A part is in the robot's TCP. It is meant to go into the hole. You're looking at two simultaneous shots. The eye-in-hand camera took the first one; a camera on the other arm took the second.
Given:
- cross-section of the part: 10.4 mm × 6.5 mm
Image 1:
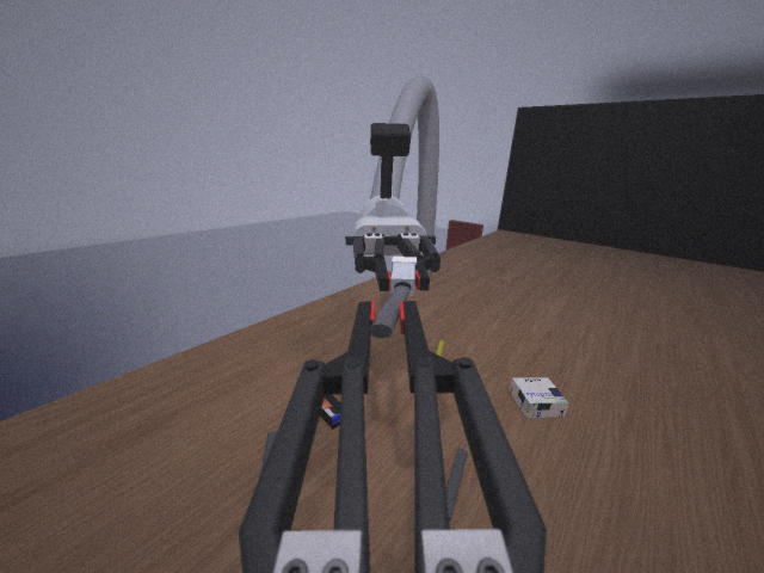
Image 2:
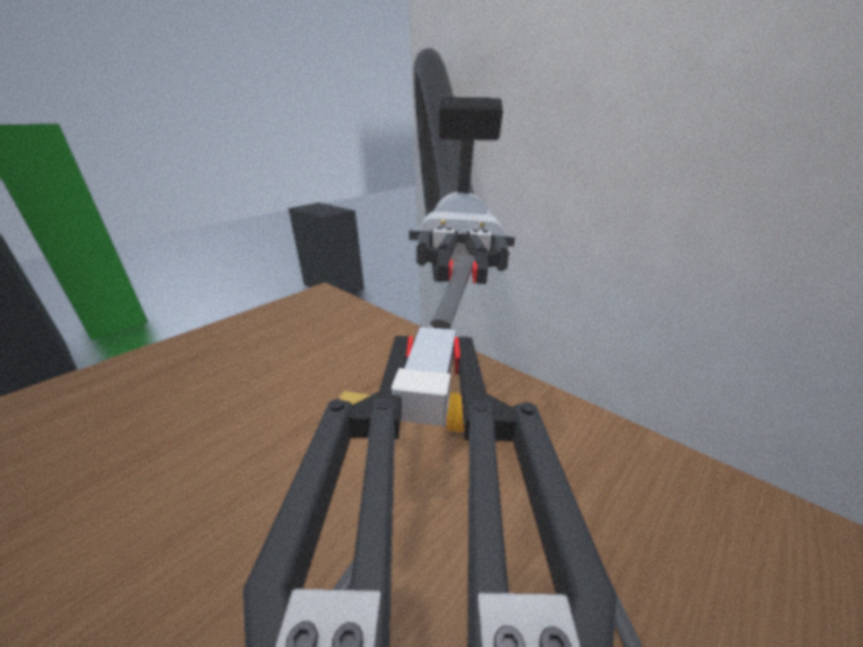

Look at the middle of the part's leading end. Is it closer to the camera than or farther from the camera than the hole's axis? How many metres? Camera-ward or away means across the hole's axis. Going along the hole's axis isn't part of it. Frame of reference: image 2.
closer, 0.002 m
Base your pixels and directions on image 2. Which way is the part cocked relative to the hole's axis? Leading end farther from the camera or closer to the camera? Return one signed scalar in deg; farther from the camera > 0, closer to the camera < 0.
+9
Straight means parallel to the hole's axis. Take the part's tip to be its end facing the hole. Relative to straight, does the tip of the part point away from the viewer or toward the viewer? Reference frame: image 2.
away
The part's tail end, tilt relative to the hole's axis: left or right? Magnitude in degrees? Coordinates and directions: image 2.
right, 4°
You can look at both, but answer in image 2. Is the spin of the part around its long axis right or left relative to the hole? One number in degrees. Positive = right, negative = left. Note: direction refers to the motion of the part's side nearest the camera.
+2
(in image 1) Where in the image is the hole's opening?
(402, 287)
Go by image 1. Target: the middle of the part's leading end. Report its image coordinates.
(402, 290)
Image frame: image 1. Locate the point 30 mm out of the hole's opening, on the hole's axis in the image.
(401, 306)
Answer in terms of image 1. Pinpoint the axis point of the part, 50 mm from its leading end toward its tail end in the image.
(388, 316)
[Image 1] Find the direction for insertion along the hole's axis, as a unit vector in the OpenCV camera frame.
[0.09, -0.37, 0.92]
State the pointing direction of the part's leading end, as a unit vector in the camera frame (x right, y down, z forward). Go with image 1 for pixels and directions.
[0.19, -0.24, 0.95]
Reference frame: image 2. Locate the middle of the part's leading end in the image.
(440, 325)
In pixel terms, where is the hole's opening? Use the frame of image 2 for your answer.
(437, 340)
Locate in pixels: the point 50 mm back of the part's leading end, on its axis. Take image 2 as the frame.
(461, 275)
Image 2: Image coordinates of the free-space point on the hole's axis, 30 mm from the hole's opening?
(445, 311)
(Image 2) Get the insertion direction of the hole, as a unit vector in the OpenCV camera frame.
[-0.16, 0.48, -0.86]
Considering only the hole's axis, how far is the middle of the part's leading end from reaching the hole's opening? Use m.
0.011 m
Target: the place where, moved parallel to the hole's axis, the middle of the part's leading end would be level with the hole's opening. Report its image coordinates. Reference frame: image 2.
(437, 336)
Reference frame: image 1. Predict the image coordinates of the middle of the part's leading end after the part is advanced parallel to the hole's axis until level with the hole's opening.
(402, 284)
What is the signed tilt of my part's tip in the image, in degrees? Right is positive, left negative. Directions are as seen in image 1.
6°
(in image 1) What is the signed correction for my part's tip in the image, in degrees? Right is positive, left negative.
-6°
